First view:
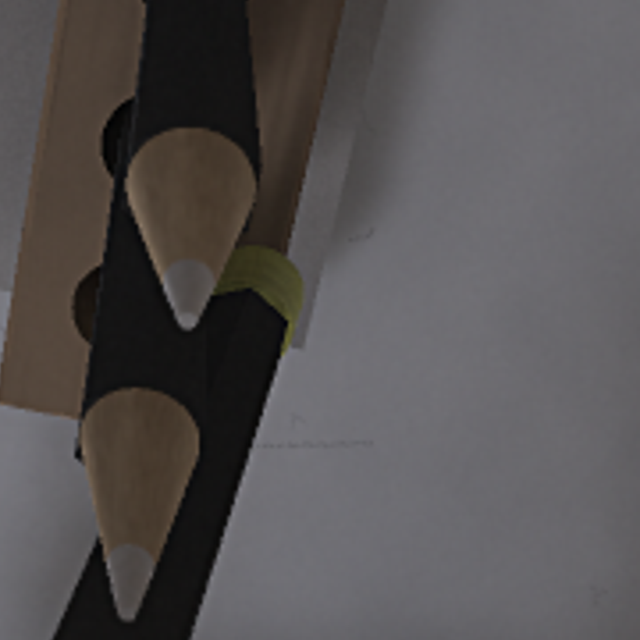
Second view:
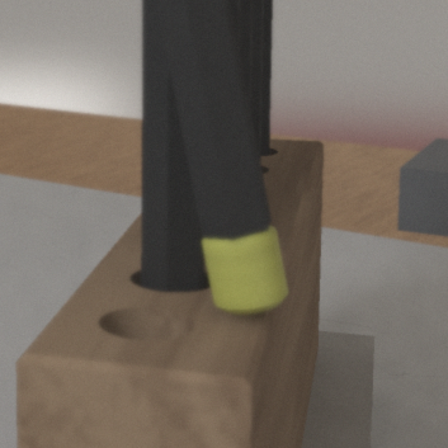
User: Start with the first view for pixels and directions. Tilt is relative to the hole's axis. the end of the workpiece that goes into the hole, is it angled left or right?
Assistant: right
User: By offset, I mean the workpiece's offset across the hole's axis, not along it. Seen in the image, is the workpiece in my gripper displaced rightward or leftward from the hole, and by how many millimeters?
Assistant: Rightward, 15 mm
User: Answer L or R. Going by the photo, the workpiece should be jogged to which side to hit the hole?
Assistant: L
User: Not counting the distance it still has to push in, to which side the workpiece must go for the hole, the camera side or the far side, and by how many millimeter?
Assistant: To the far side, 5 mm.
